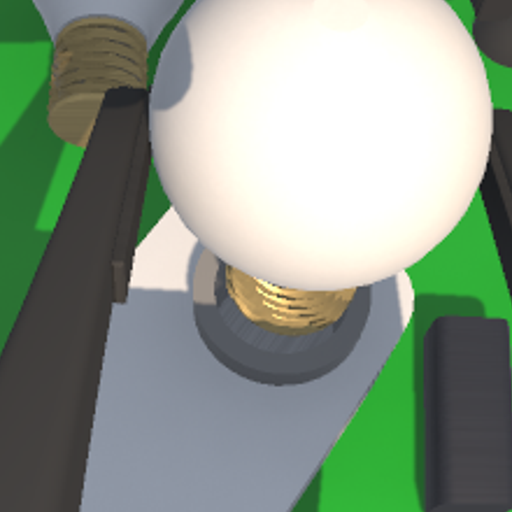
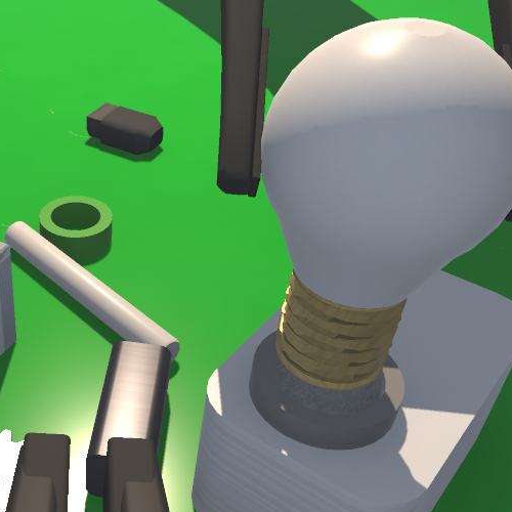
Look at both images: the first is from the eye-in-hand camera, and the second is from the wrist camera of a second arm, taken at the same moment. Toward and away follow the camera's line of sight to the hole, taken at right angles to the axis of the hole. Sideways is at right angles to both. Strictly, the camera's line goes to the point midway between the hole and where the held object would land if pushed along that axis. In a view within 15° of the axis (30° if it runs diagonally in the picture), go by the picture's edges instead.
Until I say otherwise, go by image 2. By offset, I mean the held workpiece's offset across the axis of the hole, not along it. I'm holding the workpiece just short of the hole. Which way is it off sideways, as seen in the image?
Left.

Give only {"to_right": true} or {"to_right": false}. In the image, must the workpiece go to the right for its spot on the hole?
{"to_right": true}
